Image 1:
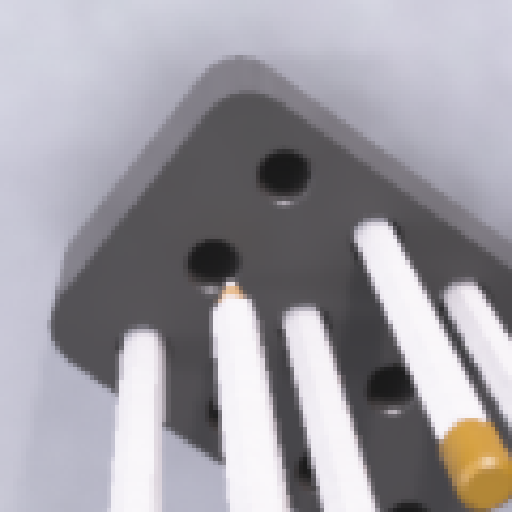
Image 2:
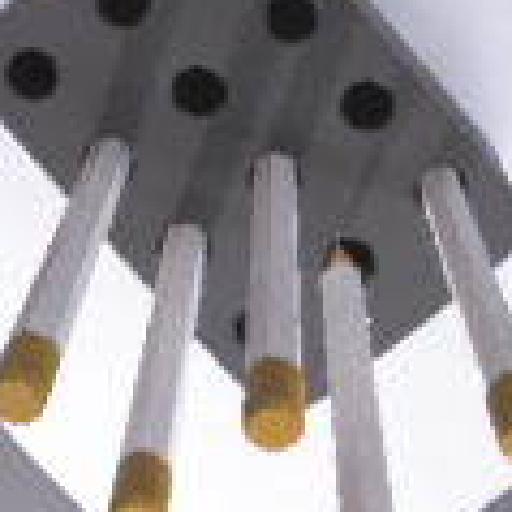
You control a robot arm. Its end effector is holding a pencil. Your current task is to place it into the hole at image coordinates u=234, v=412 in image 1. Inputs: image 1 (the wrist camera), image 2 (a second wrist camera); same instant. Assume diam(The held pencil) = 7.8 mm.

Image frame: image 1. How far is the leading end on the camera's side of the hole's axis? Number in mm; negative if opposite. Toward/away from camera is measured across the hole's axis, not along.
+28
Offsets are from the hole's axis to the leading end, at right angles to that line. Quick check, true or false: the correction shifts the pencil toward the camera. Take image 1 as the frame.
False
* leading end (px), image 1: (230, 283)
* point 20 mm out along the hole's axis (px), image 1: (239, 456)
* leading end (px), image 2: (337, 248)
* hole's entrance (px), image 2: (366, 106)
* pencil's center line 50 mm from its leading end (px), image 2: (349, 355)
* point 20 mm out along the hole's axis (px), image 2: (373, 134)
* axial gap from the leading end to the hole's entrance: 2 mm
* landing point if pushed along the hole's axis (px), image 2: (337, 245)
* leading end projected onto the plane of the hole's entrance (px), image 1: (229, 279)
